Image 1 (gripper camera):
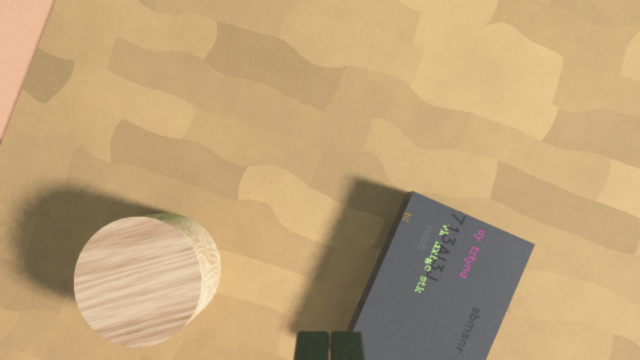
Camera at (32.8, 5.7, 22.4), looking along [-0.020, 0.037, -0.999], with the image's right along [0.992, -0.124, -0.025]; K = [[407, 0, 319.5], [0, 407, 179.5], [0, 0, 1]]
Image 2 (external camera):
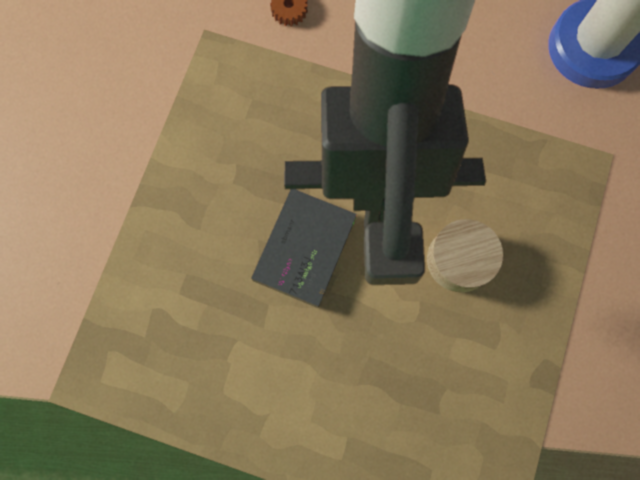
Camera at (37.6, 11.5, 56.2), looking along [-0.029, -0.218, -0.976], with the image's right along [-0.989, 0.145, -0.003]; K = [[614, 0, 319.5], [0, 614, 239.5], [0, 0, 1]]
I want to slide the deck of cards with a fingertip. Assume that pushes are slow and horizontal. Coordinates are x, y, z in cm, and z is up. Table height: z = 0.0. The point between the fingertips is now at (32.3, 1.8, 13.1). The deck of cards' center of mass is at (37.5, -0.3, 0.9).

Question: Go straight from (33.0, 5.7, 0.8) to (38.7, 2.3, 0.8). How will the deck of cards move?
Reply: It slides, and turns clockwise by about 30° (seen from above).
